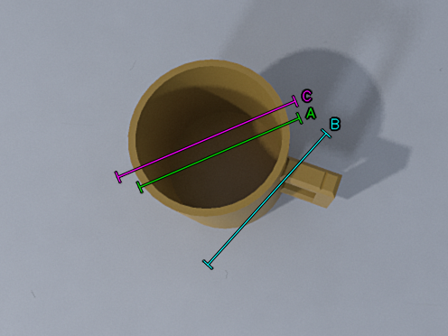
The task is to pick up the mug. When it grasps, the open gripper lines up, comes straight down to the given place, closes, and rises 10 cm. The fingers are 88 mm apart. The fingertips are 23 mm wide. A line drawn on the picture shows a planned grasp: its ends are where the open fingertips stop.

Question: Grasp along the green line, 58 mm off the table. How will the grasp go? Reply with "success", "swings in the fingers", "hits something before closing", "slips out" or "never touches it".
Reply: success
